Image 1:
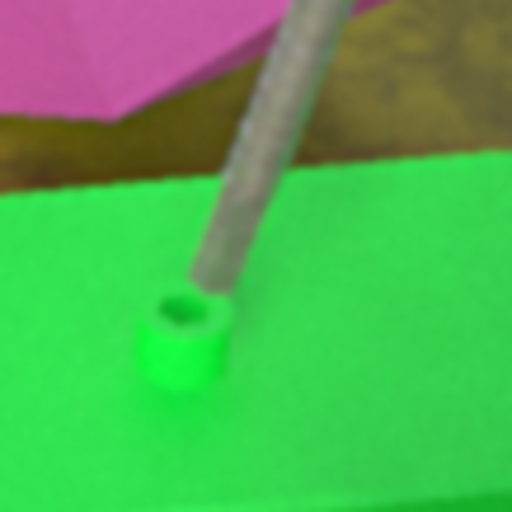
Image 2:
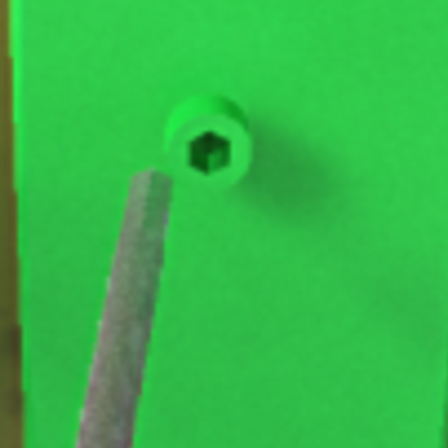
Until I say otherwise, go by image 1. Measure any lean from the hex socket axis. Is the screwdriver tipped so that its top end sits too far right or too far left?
right

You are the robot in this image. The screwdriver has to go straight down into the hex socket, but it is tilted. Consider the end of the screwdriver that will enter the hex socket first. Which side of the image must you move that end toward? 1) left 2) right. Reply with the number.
2

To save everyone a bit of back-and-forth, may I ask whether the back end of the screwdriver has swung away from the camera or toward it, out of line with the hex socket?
Toward

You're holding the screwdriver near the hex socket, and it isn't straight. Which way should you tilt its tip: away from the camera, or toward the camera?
toward

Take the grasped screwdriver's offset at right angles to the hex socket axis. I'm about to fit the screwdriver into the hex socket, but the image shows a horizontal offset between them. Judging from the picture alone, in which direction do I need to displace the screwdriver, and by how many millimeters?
Left, 2.0 mm.

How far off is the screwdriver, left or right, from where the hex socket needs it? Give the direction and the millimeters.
2.0 mm right

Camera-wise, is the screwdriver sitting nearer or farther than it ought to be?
nearer

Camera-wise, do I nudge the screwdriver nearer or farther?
farther

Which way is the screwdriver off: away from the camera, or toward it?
toward
